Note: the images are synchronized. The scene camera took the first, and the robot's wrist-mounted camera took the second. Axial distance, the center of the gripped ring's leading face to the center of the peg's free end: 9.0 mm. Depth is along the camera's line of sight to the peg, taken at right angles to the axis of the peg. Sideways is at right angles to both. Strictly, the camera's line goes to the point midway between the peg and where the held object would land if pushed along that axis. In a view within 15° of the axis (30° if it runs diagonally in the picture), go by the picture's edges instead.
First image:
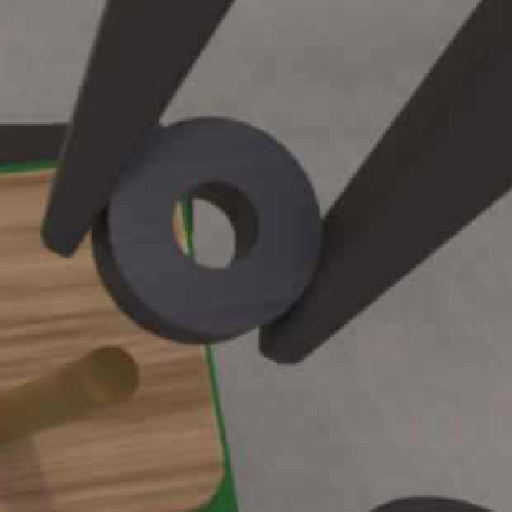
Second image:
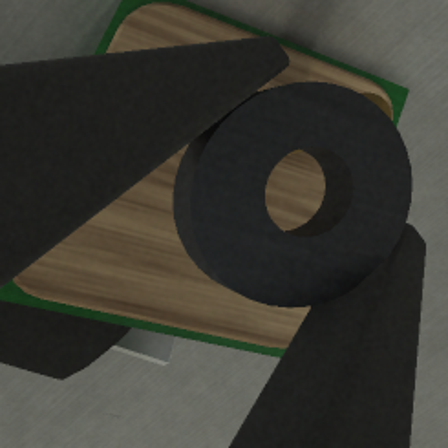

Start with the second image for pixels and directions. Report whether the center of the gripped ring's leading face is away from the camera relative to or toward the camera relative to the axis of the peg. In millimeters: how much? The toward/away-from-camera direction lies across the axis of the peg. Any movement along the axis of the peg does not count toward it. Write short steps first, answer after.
The second image: leading end at (284, 189), peg at (368, 117)
The first image: leading end at (194, 240), peg at (111, 375)
Let g be the gap along the axis, d the offset away from the second image's camera, and s the offset downward in the second image
s ≈ 7.2 mm
In the second image it looks -10.4 mm out along the axis: 0.33 g + 0.94 d - 0.09 s = -10.4
In the first image it looks 13.9 mm out along the axis: 0.32 g - 0.92 d - 0.21 s = 13.9
Solving: g = 9.1 mm, d = -13.6 mm
So: toward, 13.6 mm

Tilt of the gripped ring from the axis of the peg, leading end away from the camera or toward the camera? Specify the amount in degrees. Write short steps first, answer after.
If it were straight, the gripped ring would be seen about 14° from end-on
It's seen about 17° from end-on
Its tail end leans 17 - 14 = 3° away from the camera, so its leading end points toward the camera
So: toward, 3°
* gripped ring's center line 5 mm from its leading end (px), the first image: (206, 231)
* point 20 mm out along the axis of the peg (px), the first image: (169, 351)
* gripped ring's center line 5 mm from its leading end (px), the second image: (299, 190)
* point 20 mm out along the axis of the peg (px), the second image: (428, 103)
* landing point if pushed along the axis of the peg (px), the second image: (266, 189)
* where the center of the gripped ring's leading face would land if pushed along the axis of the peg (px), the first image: (167, 255)
